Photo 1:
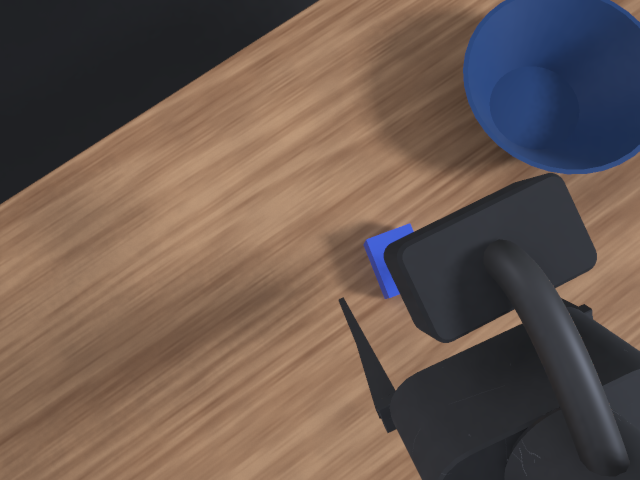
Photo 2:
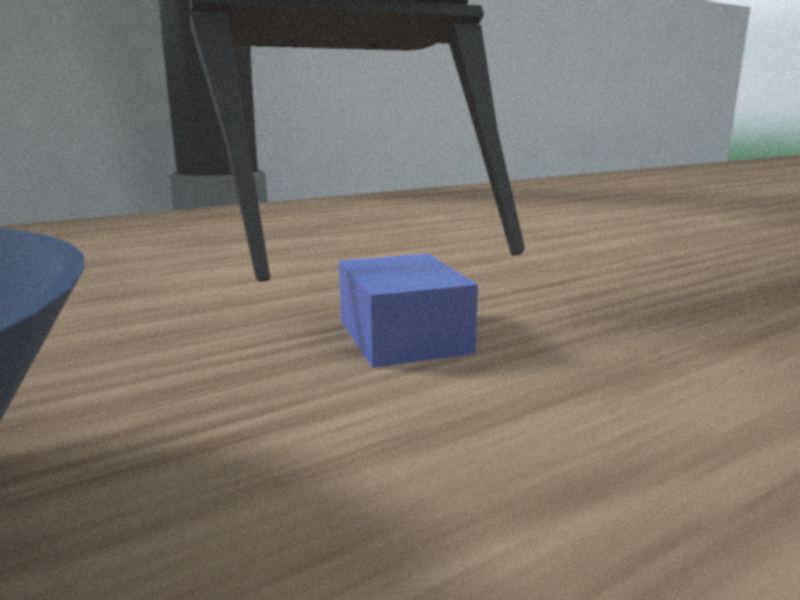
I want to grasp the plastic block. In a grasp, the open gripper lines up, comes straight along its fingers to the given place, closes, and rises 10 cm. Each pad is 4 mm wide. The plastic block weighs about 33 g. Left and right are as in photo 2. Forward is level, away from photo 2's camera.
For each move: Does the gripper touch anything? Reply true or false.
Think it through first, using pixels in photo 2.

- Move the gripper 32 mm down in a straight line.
Path of the gripper's tip: [400, 265] to [401, 350]
Height above the table: 23 mm to -9 mm
After 23 mm, a finger hits the table at [274, 345].
Answer: true
